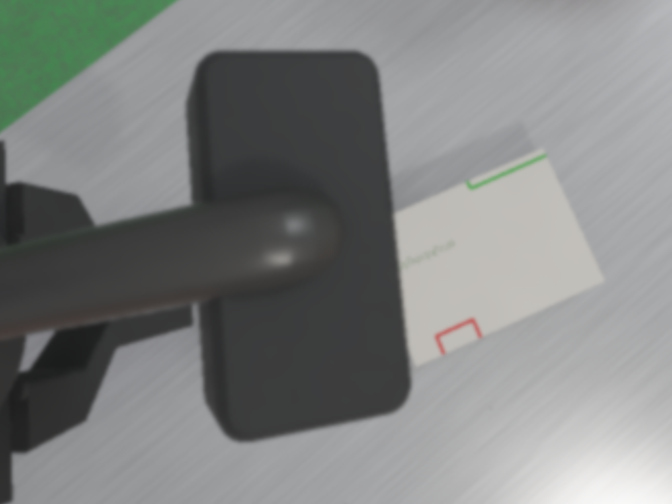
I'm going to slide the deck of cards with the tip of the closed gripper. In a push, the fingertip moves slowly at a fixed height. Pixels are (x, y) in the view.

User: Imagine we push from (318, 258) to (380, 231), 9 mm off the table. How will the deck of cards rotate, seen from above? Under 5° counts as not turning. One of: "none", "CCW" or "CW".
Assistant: CW
